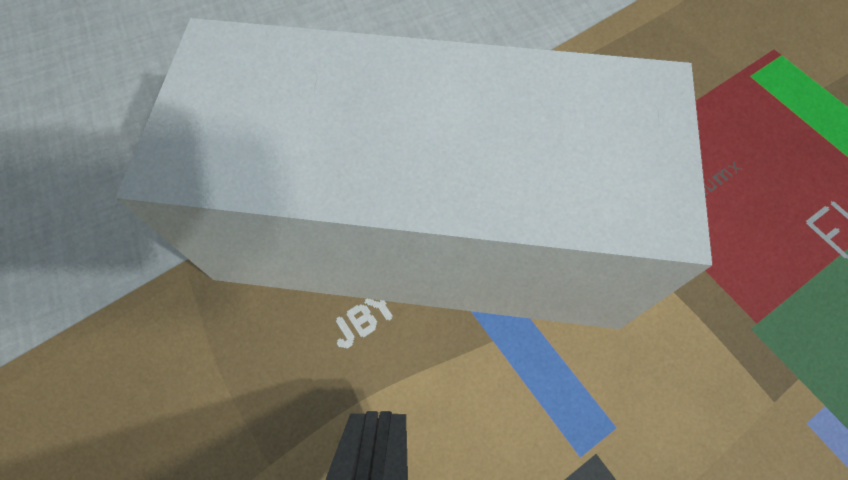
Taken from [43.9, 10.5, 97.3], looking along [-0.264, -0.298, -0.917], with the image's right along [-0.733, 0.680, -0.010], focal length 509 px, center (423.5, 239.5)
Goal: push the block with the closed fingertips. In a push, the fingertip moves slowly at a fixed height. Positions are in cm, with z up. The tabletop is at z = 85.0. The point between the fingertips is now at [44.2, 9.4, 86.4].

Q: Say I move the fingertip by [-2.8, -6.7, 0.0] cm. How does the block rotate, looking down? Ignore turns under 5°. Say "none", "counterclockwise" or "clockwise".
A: clockwise

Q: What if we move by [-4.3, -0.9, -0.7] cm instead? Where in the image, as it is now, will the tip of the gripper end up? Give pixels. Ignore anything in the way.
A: [493, 274]

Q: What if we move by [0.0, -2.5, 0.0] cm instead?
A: [305, 340]
